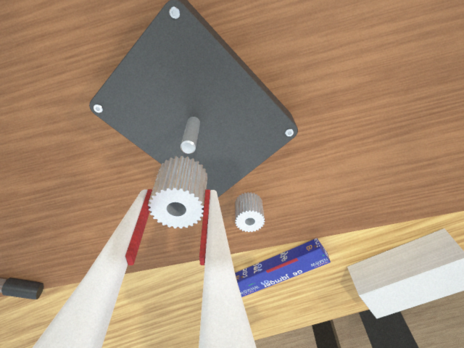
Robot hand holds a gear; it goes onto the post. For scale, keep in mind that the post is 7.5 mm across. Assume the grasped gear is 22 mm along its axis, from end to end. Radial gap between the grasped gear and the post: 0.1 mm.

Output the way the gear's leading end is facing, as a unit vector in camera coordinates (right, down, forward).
[-0.01, -0.60, 0.80]
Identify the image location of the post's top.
(187,148)
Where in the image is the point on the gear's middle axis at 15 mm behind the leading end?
(178,198)
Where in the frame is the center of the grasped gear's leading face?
(183,176)
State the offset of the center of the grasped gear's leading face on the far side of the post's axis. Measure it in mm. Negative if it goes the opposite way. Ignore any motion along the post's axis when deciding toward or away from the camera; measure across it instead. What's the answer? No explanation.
3.7
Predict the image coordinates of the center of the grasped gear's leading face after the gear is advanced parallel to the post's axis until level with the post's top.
(187,154)
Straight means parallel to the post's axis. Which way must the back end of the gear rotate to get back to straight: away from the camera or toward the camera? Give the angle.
Toward the camera, 2°
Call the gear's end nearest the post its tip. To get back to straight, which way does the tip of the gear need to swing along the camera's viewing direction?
Away from the camera
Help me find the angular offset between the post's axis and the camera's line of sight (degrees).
30
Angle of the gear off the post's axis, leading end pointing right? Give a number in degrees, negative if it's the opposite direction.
-1
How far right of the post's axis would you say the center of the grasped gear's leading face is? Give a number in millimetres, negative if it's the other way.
0.7
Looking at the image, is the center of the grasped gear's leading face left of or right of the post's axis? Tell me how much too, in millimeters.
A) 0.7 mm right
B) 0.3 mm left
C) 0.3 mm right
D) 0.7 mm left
A
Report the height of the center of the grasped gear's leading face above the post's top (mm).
19.1
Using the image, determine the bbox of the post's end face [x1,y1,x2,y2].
[181, 142, 193, 153]
